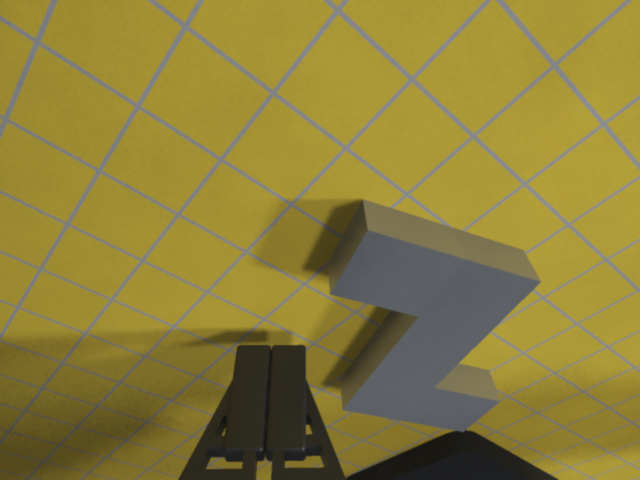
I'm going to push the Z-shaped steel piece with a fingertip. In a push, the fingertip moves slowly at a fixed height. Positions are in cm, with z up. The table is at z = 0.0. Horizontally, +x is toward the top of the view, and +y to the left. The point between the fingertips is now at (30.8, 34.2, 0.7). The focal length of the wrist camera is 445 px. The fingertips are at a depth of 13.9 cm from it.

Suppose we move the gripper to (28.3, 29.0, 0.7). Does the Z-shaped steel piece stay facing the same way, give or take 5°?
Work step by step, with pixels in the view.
The push goes from (272, 351) to (424, 390).
In the view, it goes mostly right.
The center of mass is at (423, 338).
The push's line passes below the center of mass.
Pushing right, below the center of mass, turns it counterclockwise.
Answer: No
